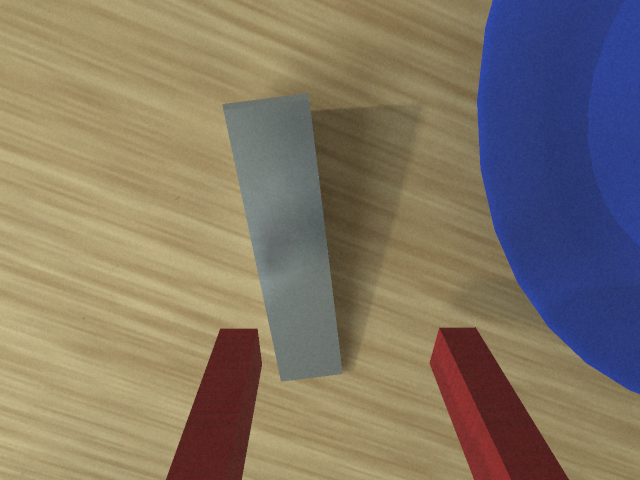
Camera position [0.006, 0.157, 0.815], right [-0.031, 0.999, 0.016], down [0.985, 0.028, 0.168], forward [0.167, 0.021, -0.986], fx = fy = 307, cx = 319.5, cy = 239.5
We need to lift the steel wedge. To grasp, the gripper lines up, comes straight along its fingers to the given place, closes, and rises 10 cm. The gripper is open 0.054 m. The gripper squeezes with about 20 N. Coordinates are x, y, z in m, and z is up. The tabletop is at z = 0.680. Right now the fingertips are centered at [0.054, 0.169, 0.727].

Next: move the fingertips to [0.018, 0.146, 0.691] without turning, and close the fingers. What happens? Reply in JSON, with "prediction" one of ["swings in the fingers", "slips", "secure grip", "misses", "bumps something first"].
{"prediction": "secure grip"}
